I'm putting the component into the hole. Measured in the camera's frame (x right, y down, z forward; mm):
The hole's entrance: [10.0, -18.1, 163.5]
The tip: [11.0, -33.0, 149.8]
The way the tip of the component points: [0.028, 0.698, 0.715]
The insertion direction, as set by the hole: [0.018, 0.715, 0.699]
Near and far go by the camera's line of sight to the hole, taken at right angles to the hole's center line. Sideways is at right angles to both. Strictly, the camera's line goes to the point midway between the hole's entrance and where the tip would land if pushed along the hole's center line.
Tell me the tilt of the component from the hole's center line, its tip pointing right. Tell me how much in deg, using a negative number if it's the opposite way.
0

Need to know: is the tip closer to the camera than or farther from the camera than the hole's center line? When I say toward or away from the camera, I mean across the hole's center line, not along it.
Farther

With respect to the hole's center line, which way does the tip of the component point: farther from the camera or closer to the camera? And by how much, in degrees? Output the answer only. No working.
Farther, 1 deg

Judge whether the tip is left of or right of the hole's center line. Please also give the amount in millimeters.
Right, 1 mm
